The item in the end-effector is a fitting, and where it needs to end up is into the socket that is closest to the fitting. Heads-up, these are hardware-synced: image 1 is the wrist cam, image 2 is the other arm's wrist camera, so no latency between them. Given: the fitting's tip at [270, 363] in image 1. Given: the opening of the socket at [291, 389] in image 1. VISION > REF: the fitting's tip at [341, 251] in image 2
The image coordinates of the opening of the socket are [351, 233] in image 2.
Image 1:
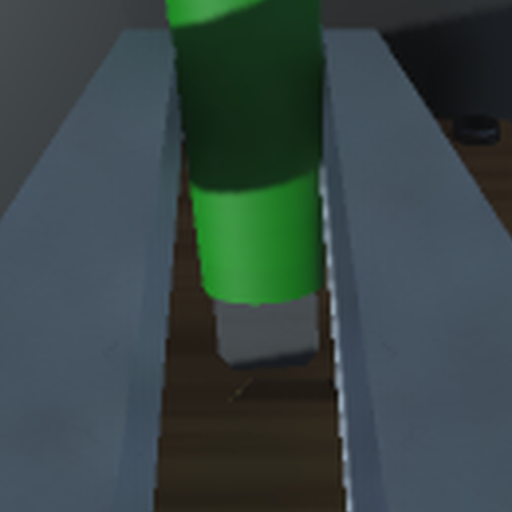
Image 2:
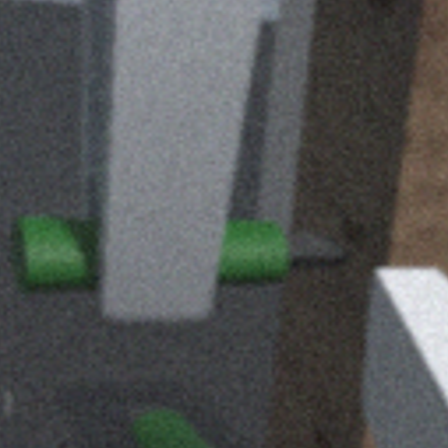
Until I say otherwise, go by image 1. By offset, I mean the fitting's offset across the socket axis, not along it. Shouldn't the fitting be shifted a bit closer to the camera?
Yes

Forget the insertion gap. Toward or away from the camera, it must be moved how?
Toward the camera
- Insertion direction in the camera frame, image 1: [0.00, 0.91, 0.42]
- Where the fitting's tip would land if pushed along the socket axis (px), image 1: [270, 378]
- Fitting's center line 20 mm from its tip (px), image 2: [199, 253]

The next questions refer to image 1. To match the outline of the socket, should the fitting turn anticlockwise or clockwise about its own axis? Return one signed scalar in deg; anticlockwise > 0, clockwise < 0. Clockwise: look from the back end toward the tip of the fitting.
0

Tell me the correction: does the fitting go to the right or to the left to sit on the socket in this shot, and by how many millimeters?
To the right, 2.1 millimeters

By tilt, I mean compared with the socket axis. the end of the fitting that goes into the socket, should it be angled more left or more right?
left

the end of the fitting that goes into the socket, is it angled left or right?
right
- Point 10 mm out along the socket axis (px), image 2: [280, 232]
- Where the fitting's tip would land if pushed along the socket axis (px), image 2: [354, 251]
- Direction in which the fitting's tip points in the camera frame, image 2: [0.98, -0.03, 0.18]

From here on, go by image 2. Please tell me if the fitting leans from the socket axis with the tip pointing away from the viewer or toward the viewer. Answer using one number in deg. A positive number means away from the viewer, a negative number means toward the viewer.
+4

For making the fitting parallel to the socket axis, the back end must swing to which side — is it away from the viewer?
Yes
